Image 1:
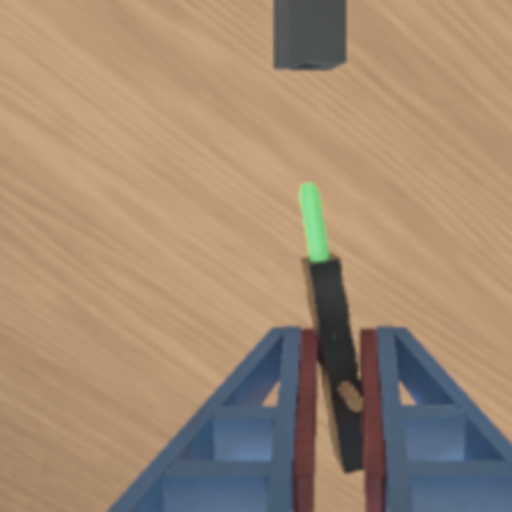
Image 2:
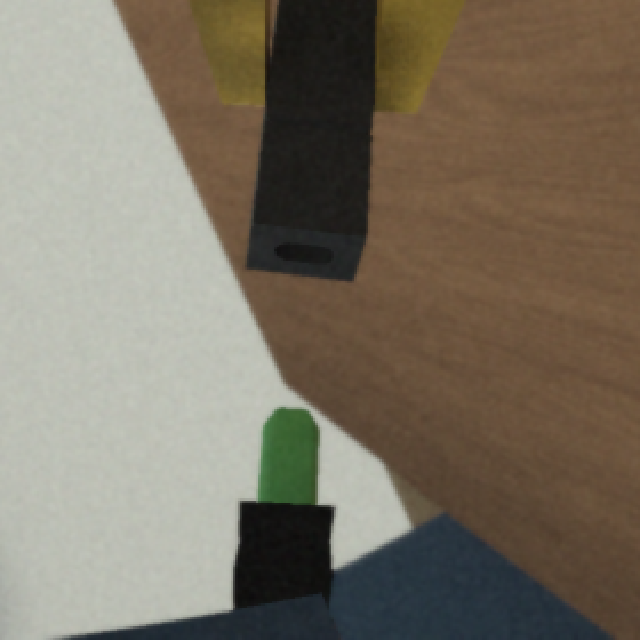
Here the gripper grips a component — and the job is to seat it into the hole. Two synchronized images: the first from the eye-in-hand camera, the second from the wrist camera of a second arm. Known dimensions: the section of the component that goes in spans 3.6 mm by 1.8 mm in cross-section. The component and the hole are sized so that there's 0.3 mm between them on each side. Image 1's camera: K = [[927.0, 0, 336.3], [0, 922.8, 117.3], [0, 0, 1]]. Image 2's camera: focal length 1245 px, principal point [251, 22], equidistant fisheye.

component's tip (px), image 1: [307, 183]
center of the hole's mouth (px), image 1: [308, 66]
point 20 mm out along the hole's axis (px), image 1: [309, 262]
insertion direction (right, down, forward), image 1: [0.00, -1.00, 0.06]
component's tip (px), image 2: [292, 413]
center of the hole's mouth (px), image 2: [304, 253]
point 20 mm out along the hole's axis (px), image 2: [279, 528]
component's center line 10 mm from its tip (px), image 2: [284, 549]
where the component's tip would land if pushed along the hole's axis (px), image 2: [306, 254]
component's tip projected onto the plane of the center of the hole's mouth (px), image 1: [307, 66]

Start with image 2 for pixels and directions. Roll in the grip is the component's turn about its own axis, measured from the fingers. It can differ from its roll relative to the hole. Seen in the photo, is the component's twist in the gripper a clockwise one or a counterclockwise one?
It's a clockwise twist.

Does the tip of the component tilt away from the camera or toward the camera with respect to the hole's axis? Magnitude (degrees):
away, 10 degrees

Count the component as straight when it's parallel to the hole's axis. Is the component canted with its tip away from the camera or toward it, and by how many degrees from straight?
Tip away from the camera, 10°
